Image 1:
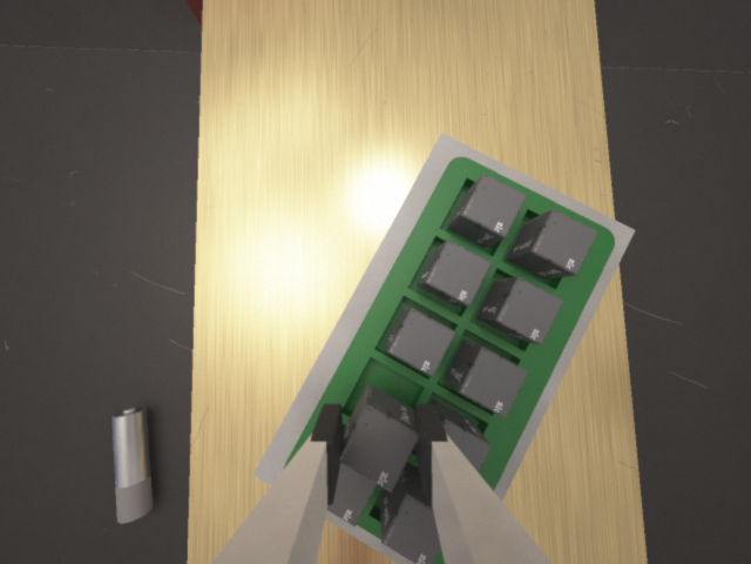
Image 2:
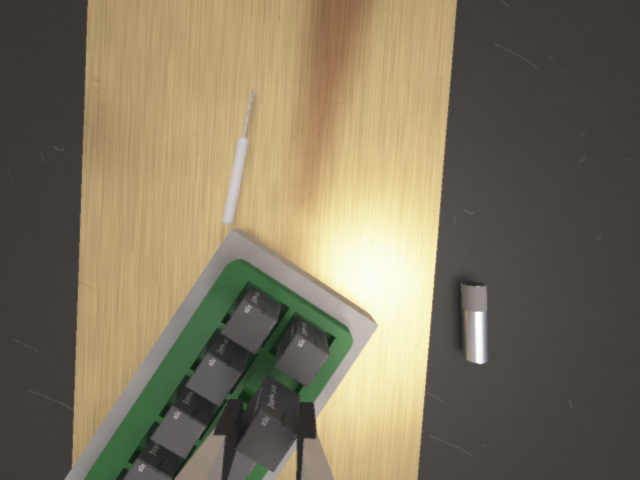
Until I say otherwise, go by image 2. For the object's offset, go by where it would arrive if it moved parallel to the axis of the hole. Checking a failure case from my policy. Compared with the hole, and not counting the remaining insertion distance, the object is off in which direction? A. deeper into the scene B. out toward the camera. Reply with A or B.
B
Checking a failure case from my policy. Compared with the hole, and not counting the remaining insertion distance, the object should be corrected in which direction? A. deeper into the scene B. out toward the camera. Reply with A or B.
A
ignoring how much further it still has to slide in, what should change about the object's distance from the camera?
make it farther
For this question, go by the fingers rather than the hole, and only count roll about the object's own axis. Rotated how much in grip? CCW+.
-29°
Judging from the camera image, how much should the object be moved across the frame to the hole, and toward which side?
1.8 mm toward the left
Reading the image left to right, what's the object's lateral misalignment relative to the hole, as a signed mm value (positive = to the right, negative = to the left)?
+1.8 mm
